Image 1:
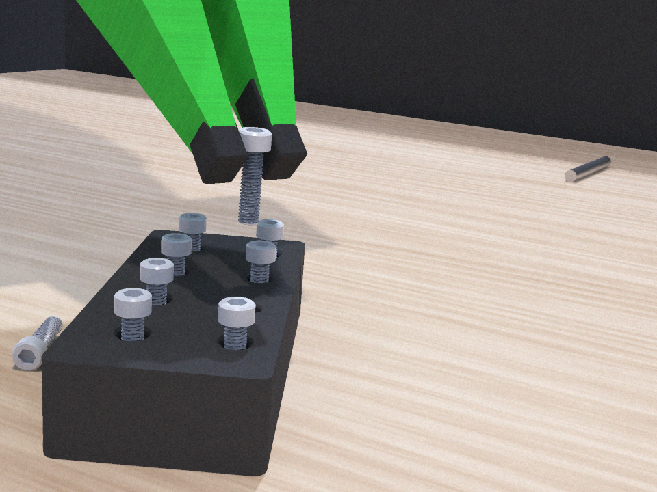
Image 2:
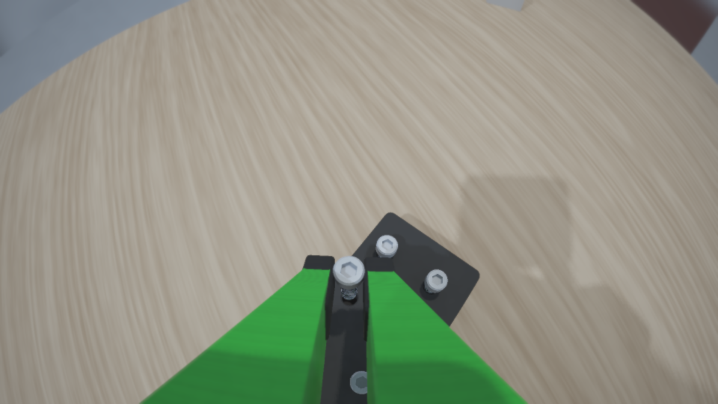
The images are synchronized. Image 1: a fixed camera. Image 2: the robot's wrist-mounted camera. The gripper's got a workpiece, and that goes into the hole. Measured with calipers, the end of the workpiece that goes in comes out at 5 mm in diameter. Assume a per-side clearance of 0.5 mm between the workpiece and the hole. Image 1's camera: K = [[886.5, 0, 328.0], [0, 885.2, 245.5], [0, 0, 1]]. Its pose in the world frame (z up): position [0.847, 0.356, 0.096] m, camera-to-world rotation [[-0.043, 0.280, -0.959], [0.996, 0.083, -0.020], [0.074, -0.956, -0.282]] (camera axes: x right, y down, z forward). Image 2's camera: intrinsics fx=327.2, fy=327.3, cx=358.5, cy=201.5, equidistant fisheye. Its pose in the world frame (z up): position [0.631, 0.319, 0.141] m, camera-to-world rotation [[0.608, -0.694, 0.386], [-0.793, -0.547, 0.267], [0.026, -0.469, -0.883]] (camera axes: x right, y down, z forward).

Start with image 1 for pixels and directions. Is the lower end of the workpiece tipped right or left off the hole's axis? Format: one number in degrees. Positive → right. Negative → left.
-1
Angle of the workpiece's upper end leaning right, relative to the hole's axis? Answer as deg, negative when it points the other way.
+1
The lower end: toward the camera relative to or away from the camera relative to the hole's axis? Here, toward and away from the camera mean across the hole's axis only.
Away
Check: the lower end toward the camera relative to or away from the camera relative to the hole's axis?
Away
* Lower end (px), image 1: (248, 222)
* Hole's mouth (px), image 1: (248, 308)
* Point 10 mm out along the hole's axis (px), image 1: (250, 268)
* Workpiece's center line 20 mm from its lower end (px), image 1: (254, 137)
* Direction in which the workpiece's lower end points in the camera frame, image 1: [-0.10, 0.94, 0.32]
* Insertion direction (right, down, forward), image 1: [-0.07, 0.96, 0.28]
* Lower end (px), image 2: (349, 292)
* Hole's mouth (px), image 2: (349, 297)
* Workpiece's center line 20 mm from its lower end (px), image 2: (348, 272)
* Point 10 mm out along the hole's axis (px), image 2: (349, 291)
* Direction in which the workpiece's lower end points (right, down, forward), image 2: [-0.03, 0.51, 0.86]
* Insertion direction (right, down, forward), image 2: [-0.03, 0.47, 0.88]
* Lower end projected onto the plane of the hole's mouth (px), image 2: (349, 303)
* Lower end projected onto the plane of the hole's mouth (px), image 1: (244, 304)
